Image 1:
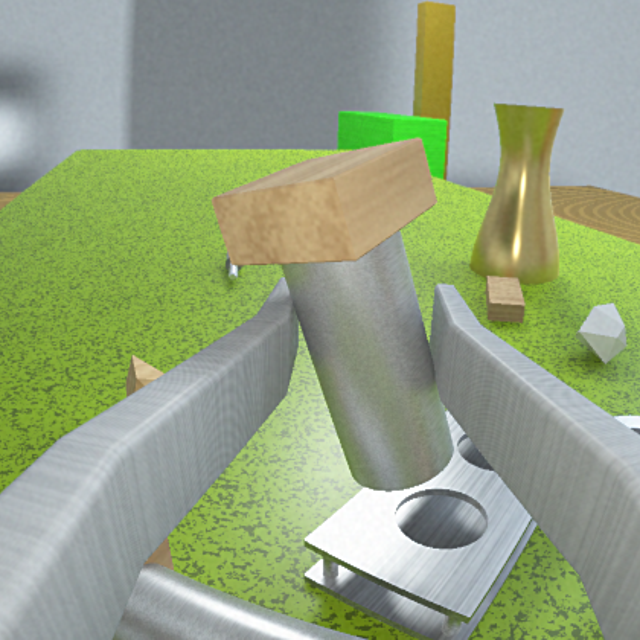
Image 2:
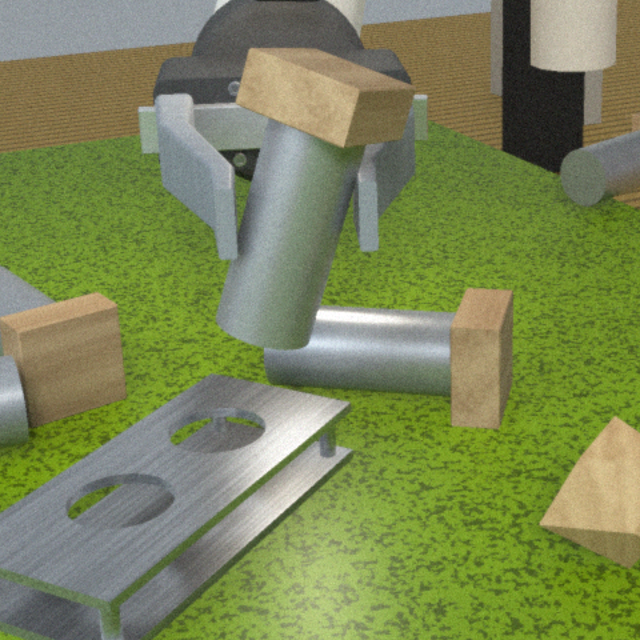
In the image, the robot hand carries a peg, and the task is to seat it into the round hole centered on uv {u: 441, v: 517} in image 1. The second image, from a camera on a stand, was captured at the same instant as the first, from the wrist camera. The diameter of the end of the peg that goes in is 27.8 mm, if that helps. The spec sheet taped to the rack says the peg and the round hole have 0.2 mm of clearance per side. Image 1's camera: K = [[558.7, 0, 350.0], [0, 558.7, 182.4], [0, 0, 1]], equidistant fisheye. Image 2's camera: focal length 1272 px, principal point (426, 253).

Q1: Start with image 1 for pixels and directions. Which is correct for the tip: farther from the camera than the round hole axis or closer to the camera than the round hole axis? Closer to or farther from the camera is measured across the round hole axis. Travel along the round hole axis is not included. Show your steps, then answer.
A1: Image 1: tip at (401, 456), round hole at (441, 517)
Image 2: tip at (263, 328), round hole at (217, 429)
Let g be the gap along the axis, d the offset away from image 1's camera, and s the offset to the right in image 1
s ≈ -13.6 mm
In image 1 it looks 14.5 mm out along the axis: 0.74 g + 0.67 d + 0.03 s = 14.5
In image 2 it looks 27.5 mm out along the axis: 0.89 g - 0.44 d + 0.11 s = 27.5
Solving: g = 28.2 mm, d = -8.9 mm
Answer: Closer

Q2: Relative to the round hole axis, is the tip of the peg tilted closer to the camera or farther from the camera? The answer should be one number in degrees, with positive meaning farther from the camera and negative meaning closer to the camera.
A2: +4

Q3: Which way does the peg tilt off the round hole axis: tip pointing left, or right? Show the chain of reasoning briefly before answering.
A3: Tip at (401, 456)
50 mm back along its center line: (351, 286)
If it were straight, that would be at (418, 279)
The difference has a component of 64.9 px left
At about 4.36 px/mm, that's 64.9 / 4.36 = 14.9 mm
Its top leans asin(14.9 / 50) = 17° that way, so its tip points right
Answer: Right

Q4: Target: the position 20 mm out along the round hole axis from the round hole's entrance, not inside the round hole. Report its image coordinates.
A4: (450, 466)

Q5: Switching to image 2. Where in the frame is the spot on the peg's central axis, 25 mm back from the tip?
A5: (285, 249)

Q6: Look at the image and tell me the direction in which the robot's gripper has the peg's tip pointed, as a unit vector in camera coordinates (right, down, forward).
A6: [-0.29, 0.92, 0.28]

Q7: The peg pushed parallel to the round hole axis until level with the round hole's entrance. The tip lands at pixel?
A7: (268, 416)

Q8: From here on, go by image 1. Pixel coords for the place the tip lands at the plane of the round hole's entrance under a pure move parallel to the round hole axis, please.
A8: (392, 530)

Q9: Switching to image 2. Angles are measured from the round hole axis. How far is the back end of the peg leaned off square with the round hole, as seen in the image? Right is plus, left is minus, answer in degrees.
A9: 18°

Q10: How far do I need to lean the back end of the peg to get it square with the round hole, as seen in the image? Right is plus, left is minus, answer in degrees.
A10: -18°

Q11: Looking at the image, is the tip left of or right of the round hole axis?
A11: Right

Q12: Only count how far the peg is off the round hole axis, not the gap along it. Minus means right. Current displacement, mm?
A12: -15.1 mm
